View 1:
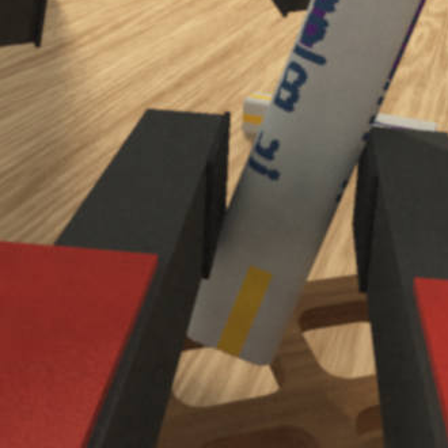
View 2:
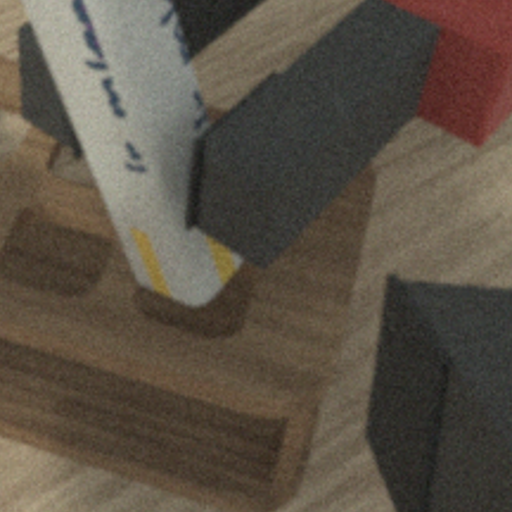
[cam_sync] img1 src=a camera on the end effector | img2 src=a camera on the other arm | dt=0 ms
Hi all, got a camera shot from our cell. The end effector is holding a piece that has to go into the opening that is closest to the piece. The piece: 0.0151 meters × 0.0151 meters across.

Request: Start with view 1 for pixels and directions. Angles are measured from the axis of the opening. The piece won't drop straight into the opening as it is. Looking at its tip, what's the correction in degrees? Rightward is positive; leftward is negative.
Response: +18.1°
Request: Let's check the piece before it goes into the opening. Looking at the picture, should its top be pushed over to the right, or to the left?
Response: Left
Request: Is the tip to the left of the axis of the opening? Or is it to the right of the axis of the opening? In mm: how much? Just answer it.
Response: 1 mm right
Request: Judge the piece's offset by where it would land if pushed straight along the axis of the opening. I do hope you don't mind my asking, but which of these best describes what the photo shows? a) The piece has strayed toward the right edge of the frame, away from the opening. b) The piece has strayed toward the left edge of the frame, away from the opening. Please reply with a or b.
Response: a
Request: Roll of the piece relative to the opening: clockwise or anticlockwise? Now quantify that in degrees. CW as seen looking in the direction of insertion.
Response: 21.9° clockwise
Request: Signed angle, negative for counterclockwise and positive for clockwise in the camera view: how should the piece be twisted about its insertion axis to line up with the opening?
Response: -21.9°
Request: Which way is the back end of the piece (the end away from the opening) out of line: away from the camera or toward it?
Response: Away from the camera
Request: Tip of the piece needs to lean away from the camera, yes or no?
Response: Yes
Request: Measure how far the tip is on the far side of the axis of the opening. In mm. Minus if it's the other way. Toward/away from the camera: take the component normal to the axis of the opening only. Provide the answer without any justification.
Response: 0
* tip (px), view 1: (229, 327)
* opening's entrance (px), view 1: (222, 359)
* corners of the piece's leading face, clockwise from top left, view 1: (193, 288), (274, 320), (271, 372), (179, 335)
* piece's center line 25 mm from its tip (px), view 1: (287, 190)
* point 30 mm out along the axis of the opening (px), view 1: (231, 193)
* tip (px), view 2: (192, 262)
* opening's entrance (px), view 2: (196, 287)
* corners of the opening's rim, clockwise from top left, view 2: (158, 233), (262, 261), (237, 346), (126, 313)
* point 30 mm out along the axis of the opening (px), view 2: (212, 157)
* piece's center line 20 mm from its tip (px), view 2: (159, 171)
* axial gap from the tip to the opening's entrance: 6 mm
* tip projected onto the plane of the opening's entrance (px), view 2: (189, 285)
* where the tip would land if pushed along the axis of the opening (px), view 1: (228, 358)
